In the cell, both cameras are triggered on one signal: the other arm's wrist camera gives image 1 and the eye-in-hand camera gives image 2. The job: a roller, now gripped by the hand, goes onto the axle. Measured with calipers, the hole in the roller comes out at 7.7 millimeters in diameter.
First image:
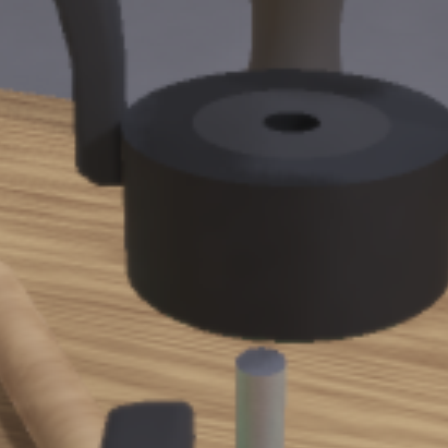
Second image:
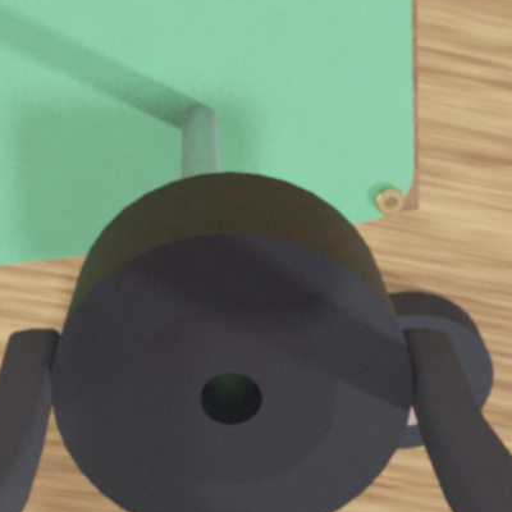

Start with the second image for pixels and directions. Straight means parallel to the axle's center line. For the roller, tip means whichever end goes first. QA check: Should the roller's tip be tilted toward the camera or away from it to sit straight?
The tip should be tilted 6.4° toward the camera.

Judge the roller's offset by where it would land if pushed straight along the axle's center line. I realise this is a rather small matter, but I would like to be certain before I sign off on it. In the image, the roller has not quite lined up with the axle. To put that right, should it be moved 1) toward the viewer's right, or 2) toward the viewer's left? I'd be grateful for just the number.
2
